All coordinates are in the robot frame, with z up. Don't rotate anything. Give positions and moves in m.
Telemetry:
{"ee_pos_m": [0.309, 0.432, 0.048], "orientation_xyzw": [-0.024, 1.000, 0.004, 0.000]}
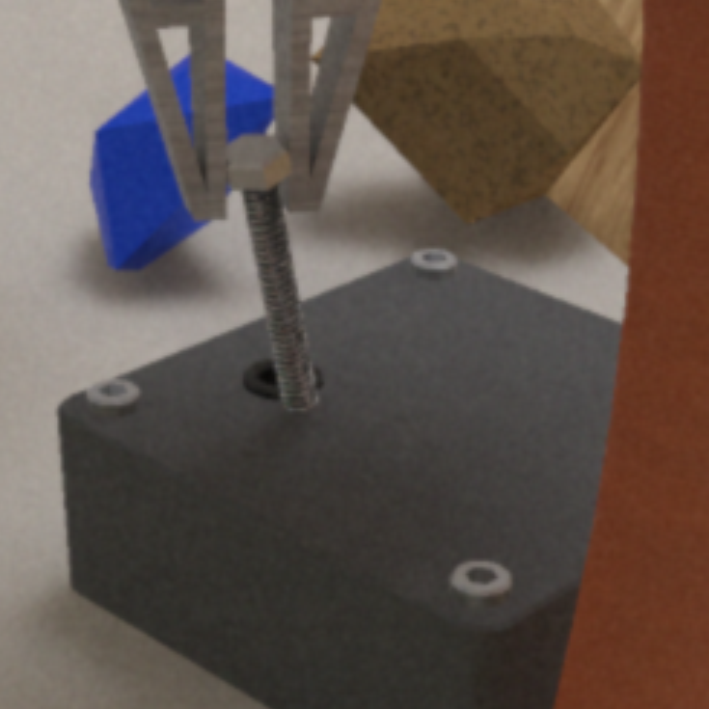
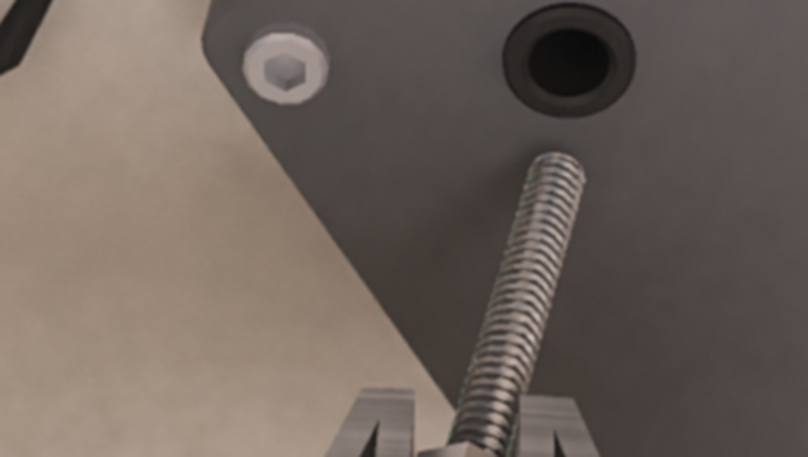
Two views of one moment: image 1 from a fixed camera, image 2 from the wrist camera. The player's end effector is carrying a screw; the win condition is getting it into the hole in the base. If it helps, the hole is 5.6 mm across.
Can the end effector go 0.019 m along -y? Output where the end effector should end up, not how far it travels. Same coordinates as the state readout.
[0.309, 0.413, 0.048]
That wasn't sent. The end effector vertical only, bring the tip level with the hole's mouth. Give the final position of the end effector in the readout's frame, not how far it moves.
[0.309, 0.432, 0.047]
